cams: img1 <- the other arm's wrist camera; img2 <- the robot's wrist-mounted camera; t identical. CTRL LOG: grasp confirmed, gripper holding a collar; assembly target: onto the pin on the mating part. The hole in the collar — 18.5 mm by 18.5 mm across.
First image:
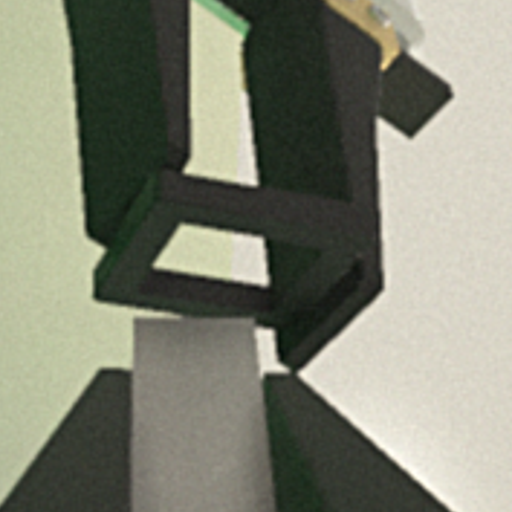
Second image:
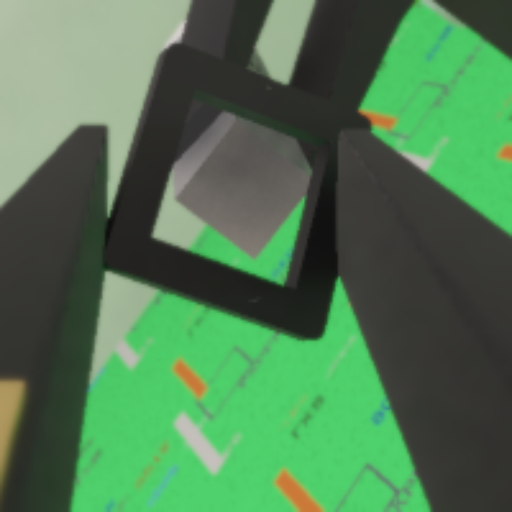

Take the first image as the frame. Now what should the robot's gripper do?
Swing the collar's tail end 3 deg left and 28 deg farther from the camera, pivoting on its leading end. Roll it 17 deg clockwise, as seen from its tail end. Move the collar 5.1 mm left. Then push it straight on.
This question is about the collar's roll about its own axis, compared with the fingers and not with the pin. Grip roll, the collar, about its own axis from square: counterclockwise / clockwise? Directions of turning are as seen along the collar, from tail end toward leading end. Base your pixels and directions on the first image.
clockwise
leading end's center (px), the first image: (227, 271)
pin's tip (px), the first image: (191, 366)
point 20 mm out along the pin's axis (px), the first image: (187, 268)
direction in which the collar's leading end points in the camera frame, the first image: [-0.03, 0.82, -0.57]
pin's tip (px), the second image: (245, 190)
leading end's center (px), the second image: (232, 192)
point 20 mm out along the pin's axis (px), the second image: (258, 235)
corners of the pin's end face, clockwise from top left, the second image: (236, 119), (316, 181), (254, 260), (174, 199)
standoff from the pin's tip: 16.9 mm
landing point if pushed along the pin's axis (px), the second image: (224, 158)
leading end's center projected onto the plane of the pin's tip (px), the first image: (235, 354)
